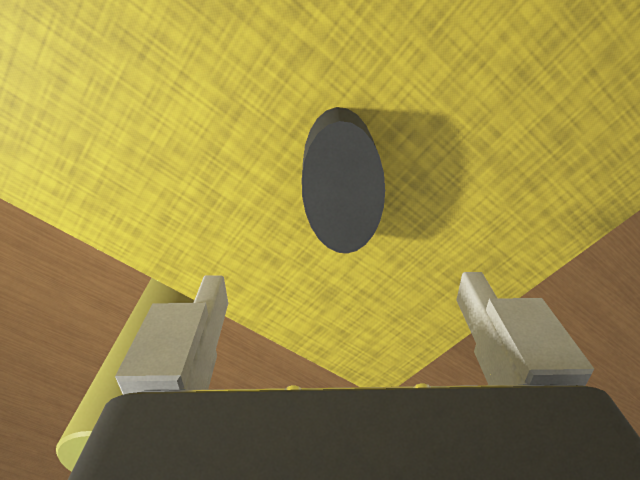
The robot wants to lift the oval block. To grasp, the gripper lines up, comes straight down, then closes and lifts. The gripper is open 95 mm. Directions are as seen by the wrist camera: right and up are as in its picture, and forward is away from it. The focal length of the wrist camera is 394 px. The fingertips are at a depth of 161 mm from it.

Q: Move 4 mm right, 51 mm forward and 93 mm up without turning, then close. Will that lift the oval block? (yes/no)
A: no
